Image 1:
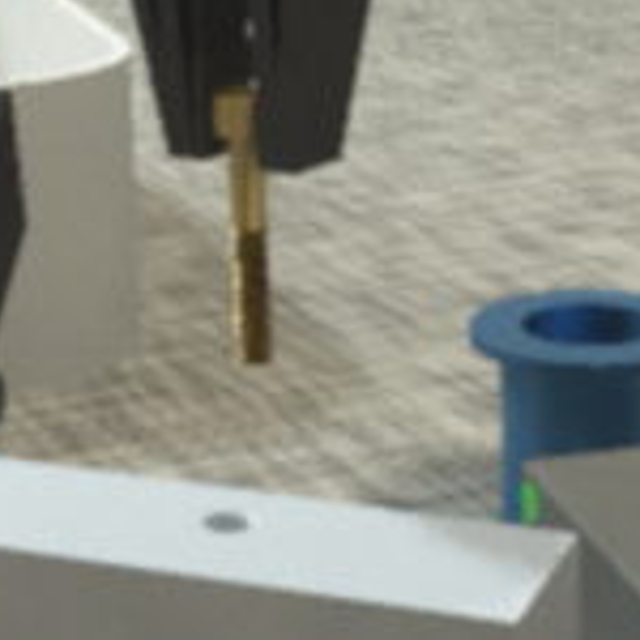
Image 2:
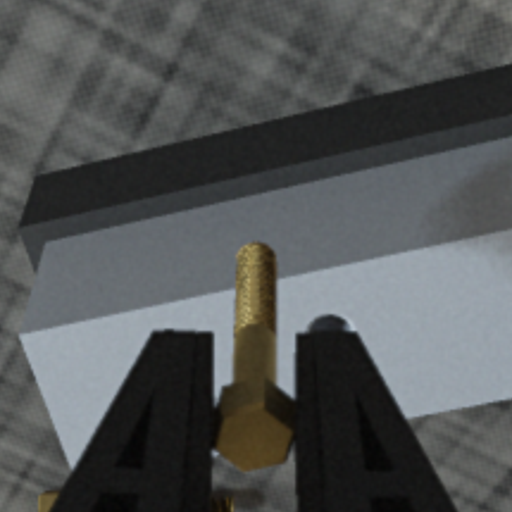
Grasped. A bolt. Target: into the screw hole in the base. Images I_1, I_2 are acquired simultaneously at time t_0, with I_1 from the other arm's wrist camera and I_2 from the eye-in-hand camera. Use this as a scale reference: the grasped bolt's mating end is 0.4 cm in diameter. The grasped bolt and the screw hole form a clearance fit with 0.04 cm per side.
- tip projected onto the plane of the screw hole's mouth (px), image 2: (257, 208)
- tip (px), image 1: (255, 361)
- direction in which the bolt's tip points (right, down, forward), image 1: [0.03, 0.97, 0.22]
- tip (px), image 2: (256, 258)
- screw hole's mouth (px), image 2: (330, 335)
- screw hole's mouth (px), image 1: (229, 521)
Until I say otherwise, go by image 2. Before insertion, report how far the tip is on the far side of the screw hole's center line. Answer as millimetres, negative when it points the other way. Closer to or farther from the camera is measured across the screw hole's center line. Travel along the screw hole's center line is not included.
-15.8
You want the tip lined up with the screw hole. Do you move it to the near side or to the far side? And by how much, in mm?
far side, 15.8 mm
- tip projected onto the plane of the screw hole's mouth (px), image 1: (258, 458)
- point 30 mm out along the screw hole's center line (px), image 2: (345, 507)
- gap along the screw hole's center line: 11.0 mm
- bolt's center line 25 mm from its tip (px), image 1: (245, 133)
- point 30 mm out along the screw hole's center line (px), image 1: (219, 233)
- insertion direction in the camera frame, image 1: [0.02, 0.98, 0.22]
